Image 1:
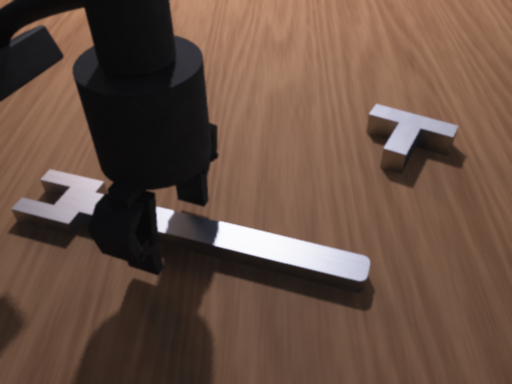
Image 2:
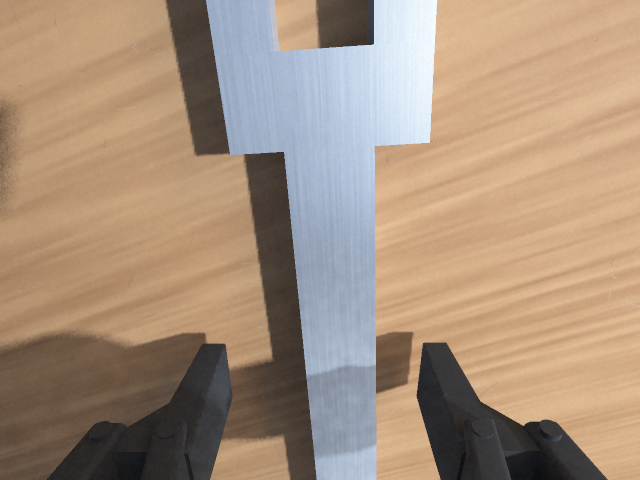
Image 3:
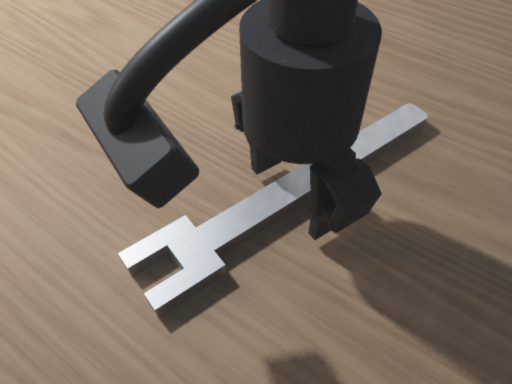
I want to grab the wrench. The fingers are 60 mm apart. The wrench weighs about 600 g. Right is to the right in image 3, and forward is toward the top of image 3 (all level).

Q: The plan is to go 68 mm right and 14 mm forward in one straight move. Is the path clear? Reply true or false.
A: false
